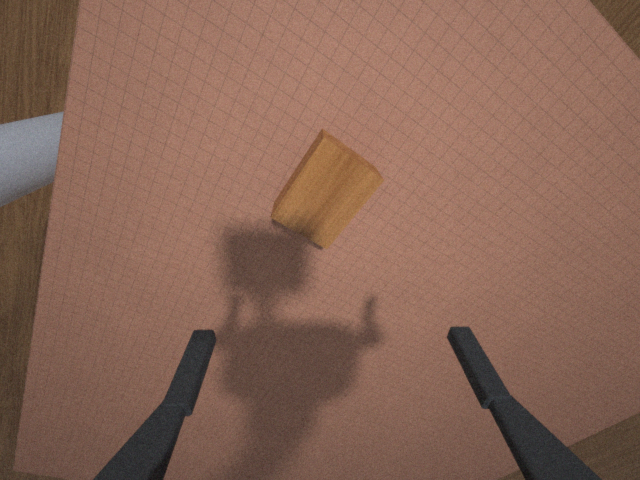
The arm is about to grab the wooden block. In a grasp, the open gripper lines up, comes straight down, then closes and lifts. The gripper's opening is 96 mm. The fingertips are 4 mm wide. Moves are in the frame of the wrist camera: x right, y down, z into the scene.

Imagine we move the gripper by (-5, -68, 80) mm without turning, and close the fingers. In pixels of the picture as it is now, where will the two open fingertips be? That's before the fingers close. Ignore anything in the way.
(250, 197) and (389, 198)

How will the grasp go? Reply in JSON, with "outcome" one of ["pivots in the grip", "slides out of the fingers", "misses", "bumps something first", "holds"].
{"outcome": "holds"}

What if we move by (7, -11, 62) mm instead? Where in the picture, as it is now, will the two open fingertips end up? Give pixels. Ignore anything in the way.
(263, 285) and (415, 284)

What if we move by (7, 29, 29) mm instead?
(250, 373) and (436, 369)

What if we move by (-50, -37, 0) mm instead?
(92, 244) and (327, 243)

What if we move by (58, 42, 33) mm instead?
(350, 395) and (530, 391)
